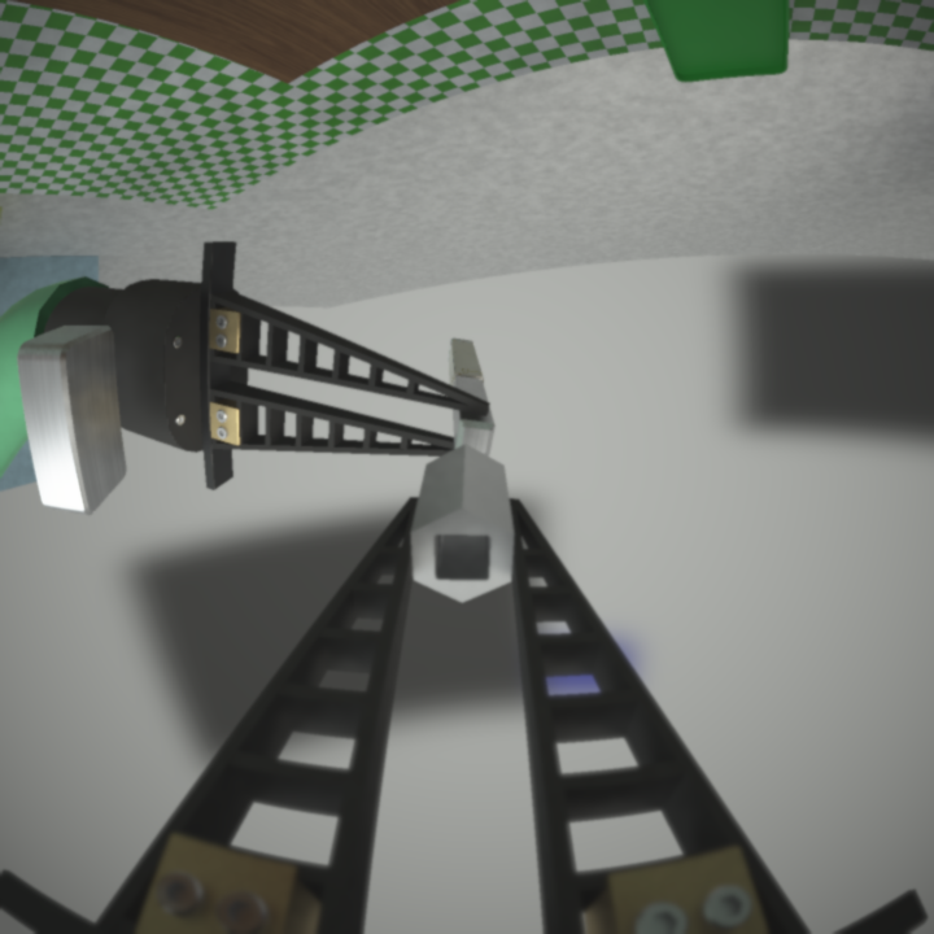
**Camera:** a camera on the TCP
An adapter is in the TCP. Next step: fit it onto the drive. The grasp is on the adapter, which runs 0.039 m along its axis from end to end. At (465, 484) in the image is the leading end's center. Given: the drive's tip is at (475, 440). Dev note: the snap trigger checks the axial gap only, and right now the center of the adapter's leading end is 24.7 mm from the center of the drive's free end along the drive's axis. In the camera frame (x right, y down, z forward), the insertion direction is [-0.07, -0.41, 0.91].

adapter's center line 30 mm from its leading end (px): (463, 537)
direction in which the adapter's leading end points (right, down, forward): [-0.01, -0.38, 0.93]
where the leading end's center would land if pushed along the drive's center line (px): (462, 451)
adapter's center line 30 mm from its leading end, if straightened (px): (470, 540)
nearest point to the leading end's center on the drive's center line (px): (480, 472)

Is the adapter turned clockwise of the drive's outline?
No.

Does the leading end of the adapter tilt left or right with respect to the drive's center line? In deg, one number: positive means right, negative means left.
+3

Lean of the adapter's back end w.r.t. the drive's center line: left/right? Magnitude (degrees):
left, 3°

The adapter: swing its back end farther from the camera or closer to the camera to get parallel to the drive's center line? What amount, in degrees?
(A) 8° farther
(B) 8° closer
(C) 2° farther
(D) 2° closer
C

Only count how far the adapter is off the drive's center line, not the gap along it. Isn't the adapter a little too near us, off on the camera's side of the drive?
No

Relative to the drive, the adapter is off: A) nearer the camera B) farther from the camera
B
